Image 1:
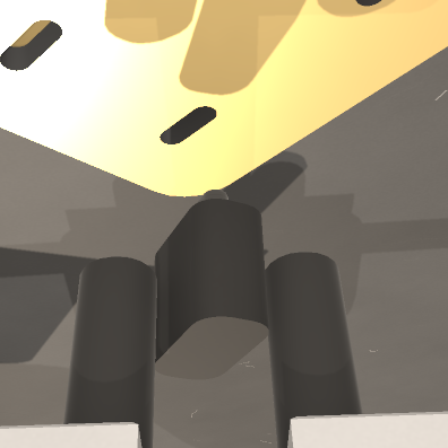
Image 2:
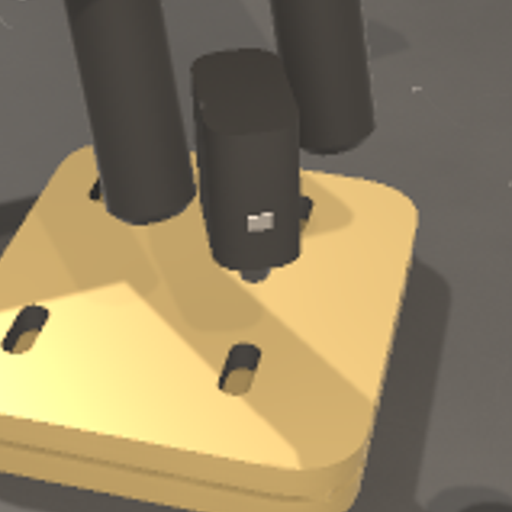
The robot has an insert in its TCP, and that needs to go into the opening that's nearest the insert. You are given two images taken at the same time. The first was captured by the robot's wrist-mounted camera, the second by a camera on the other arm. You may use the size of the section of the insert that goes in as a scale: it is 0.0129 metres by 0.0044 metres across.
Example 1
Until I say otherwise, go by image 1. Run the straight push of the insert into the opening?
No. Swing the insert's back end 5 deg right and 3 deg to the far side, pivoting on its tip. Twist it 20 deg clockwise, as seen from its back end. Move the insert 1 mm left and 1 mm to the far side. Then guide it straight in.
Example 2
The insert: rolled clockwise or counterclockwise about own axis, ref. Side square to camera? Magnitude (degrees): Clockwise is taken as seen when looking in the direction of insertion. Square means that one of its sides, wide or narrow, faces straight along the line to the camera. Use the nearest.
clockwise, 25 deg
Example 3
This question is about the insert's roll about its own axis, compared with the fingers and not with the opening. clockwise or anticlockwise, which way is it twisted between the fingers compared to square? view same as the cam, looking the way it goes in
clockwise
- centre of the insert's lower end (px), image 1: [205, 208]
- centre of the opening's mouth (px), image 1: [187, 125]
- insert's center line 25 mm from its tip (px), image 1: [208, 334]
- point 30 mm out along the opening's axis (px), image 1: [205, 264]
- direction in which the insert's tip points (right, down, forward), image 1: [-0.04, -0.87, 0.49]
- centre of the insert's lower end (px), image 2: [250, 259]
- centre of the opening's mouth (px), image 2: [239, 368]
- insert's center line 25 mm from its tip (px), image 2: [244, 108]
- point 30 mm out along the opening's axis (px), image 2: [253, 203]
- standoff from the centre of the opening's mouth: 19 mm
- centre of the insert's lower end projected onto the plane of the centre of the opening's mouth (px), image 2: [242, 362]
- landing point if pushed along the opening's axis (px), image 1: [194, 121]
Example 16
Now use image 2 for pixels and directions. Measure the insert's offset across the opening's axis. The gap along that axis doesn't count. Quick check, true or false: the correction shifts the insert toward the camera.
True
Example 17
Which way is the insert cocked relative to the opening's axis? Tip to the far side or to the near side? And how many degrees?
far side, 1 deg
